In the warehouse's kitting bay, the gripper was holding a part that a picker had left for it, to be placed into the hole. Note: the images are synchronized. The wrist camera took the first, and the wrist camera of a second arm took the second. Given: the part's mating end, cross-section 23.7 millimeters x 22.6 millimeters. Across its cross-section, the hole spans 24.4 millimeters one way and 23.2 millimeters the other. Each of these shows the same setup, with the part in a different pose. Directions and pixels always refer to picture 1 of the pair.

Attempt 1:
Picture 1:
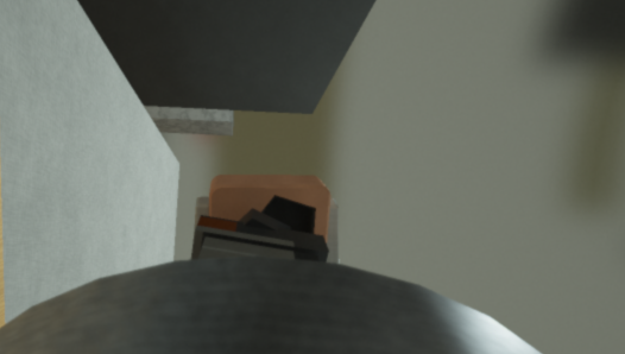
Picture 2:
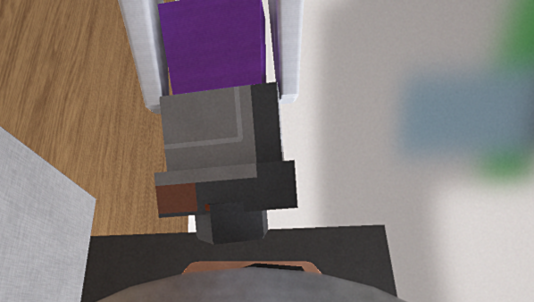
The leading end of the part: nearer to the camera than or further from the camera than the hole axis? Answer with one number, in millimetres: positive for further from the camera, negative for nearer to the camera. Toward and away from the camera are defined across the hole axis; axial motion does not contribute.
-3.5
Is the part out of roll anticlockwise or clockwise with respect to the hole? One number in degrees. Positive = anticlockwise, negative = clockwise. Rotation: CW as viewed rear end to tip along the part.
-8
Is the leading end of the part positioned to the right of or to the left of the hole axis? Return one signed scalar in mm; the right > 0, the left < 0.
-10.7
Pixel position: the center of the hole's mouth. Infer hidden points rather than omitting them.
(284,228)

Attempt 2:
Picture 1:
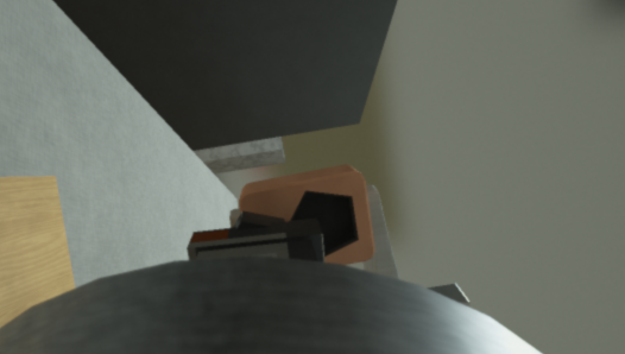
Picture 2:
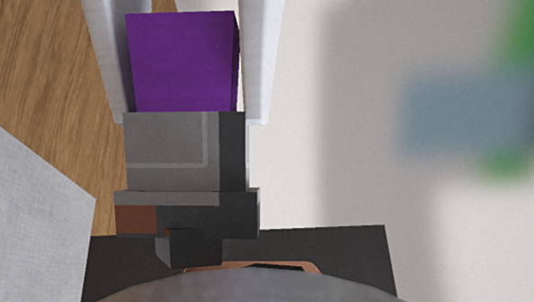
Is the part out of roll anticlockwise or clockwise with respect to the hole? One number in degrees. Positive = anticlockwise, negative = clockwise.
-4
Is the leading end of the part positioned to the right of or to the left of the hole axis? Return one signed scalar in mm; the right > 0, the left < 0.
-23.9
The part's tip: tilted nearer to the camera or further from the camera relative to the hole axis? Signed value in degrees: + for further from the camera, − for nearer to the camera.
-4
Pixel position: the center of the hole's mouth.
(323,224)

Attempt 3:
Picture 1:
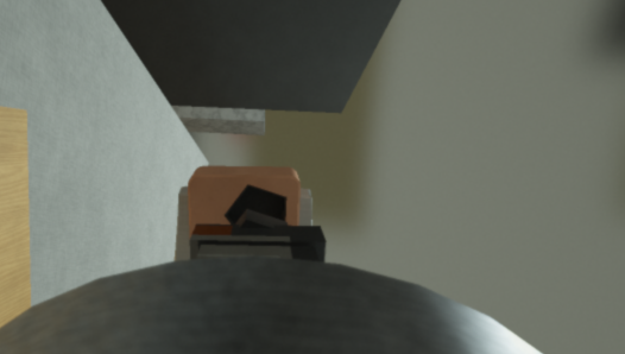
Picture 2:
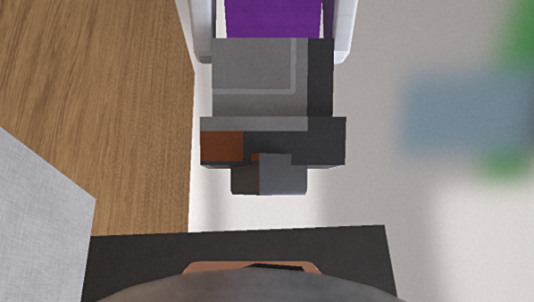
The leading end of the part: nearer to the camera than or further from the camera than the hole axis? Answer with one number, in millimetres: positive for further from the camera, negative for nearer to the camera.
0.0
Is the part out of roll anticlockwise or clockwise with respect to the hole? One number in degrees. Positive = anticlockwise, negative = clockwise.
0
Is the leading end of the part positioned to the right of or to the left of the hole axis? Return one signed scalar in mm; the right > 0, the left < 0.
0.0
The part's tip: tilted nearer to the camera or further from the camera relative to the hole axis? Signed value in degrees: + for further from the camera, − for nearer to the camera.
0
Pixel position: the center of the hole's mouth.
(258,215)

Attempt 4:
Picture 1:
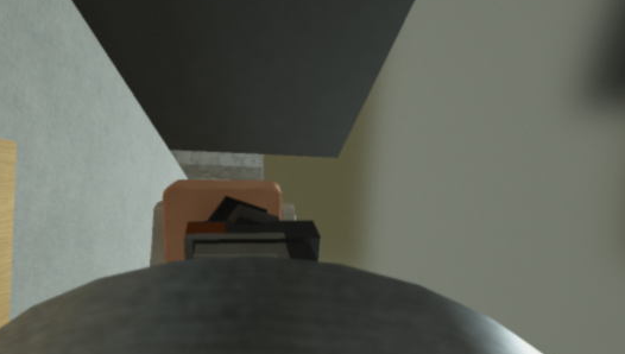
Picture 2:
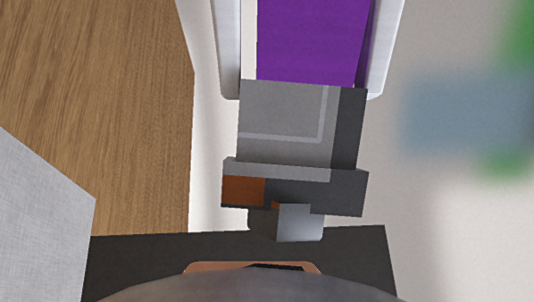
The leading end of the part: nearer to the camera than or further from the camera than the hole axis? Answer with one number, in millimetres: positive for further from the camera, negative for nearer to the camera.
-2.6
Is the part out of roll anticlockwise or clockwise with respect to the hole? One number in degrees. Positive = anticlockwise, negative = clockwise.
0
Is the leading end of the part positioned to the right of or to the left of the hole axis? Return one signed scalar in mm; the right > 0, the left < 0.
4.6
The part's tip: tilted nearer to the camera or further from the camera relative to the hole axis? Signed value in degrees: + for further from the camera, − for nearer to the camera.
-9
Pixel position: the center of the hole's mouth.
(237,230)

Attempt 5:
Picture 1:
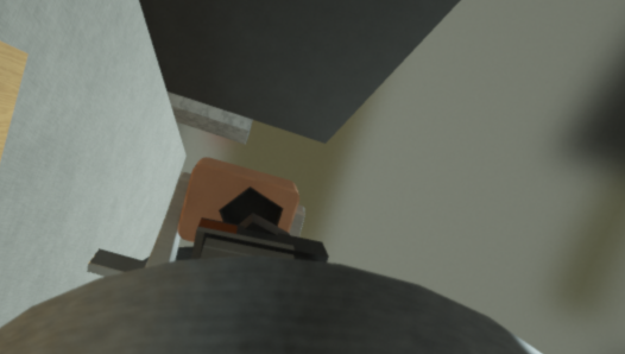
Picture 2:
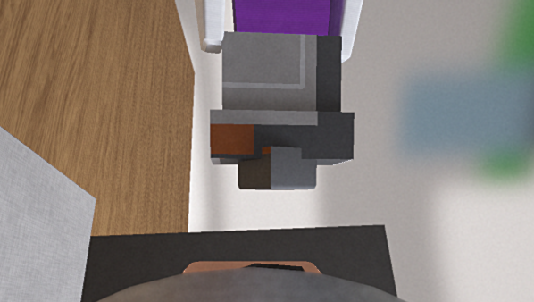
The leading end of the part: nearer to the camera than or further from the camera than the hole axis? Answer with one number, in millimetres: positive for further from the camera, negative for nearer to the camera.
0.6
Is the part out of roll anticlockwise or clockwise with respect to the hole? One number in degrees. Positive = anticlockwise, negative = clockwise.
4
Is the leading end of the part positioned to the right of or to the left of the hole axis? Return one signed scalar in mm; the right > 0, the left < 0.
2.2
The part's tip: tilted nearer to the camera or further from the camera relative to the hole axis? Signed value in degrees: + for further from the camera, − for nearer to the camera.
2
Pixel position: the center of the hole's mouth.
(251,219)

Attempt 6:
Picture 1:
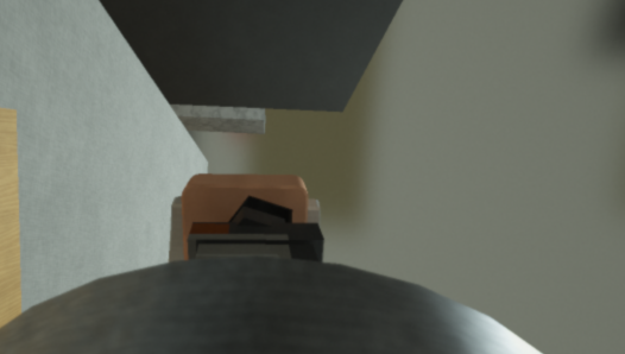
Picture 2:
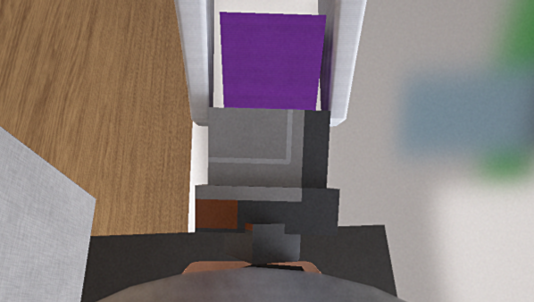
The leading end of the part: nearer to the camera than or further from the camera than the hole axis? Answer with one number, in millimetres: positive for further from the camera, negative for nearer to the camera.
0.1
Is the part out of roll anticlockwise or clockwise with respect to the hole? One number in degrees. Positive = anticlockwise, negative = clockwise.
0
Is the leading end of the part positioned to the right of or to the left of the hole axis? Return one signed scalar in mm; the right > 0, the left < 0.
-2.0
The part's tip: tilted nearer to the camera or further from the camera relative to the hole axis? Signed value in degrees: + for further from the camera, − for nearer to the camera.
-1
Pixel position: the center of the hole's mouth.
(260,230)
